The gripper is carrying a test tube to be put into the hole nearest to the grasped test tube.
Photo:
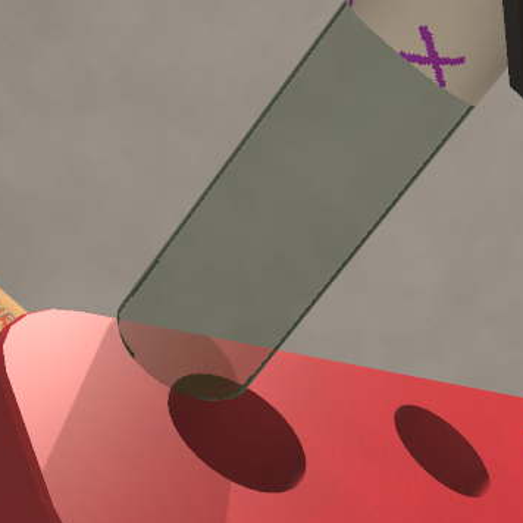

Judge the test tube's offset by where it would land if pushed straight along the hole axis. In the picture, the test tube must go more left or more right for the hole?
More right
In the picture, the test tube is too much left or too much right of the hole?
Too much left
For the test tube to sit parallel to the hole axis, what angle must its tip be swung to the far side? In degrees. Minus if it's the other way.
0
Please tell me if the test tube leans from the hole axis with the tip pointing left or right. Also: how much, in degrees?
0°
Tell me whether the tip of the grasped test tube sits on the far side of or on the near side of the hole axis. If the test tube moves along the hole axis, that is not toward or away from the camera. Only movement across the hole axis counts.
Far side
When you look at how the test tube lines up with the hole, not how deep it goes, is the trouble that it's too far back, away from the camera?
Yes
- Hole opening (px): (239, 430)
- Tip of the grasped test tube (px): (180, 352)
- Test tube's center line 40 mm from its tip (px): (415, 48)
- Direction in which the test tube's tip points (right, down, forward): [-0.63, 0.73, 0.25]
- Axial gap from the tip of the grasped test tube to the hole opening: 0 mm
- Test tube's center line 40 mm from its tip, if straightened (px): (415, 48)
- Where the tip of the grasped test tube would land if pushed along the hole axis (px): (179, 353)
